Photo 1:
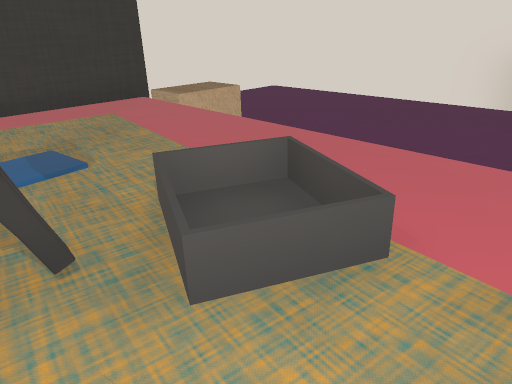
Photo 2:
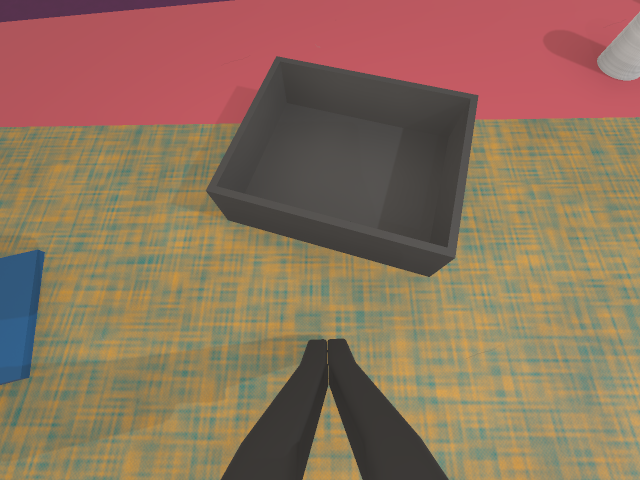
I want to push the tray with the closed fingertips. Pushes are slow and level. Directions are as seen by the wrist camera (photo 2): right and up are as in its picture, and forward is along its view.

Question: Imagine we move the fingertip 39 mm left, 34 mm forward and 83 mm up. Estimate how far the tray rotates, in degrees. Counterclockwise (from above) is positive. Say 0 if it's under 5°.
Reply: -20

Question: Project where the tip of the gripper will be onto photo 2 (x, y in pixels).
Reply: [261, 190]

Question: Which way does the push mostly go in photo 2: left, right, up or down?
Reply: up

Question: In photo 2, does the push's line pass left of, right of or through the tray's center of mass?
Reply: Left of it
